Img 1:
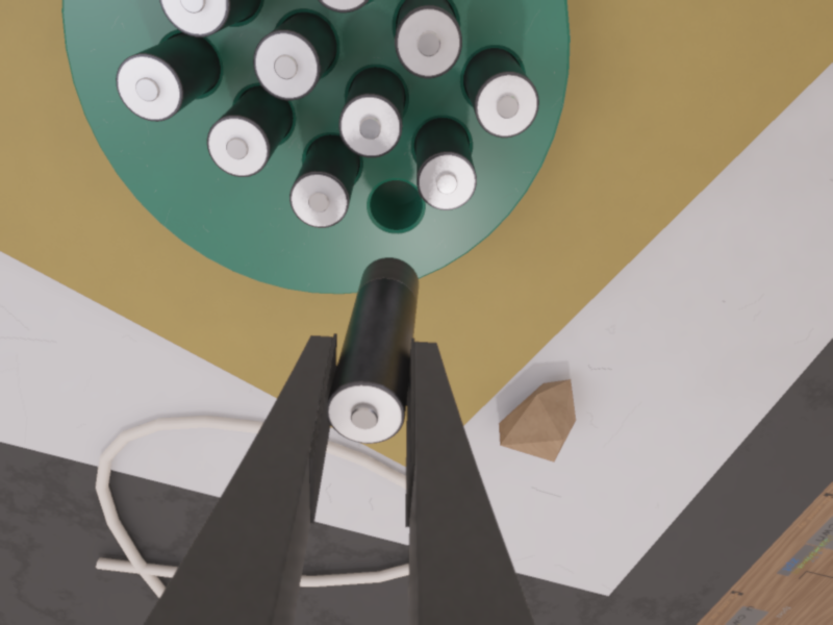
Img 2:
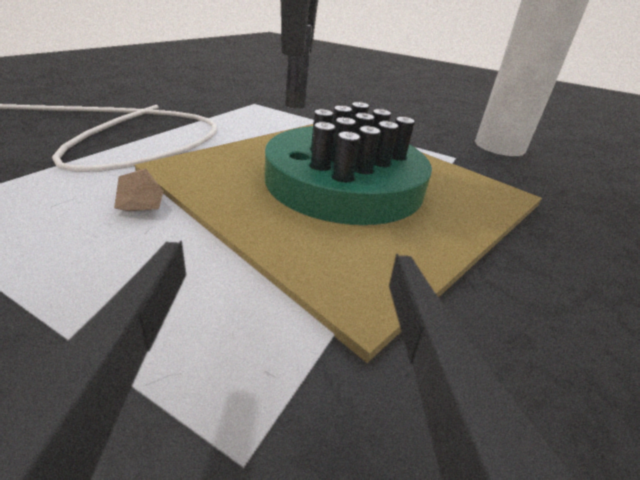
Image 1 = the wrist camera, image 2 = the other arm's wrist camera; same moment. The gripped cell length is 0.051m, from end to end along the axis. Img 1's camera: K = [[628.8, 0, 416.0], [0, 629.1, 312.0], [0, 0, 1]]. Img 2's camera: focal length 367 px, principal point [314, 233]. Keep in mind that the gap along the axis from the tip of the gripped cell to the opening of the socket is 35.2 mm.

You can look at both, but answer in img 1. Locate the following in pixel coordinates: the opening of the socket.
[396, 206]
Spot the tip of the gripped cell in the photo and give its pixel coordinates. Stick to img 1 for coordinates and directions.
[390, 282]
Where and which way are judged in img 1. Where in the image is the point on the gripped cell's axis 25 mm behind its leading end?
[379, 338]
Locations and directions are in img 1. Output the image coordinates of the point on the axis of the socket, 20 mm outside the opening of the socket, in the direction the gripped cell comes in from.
[394, 235]
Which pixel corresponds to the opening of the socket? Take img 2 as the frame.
[299, 155]
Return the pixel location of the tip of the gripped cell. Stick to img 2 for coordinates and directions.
[294, 106]
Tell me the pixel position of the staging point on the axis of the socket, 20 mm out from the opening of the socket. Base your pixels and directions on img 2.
[301, 129]
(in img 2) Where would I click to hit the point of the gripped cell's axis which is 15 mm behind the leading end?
[296, 83]
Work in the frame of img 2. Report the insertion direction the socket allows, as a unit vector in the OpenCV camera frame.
[-0.09, 0.82, 0.56]
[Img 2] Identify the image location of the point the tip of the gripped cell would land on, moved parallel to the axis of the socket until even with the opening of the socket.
[292, 154]
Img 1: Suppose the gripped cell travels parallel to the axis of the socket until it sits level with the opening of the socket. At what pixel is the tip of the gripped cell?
[394, 225]
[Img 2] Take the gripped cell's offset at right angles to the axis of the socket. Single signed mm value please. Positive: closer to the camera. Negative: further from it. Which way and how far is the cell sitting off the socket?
-2
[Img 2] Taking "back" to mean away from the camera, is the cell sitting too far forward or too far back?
too far back
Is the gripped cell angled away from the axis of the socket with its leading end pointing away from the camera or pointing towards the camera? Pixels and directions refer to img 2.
towards
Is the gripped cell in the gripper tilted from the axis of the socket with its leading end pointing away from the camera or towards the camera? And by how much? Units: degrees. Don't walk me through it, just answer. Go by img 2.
3 degrees towards
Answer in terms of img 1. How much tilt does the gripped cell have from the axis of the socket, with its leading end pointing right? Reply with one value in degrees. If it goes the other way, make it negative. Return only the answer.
3
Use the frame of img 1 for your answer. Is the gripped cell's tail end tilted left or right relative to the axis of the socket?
left
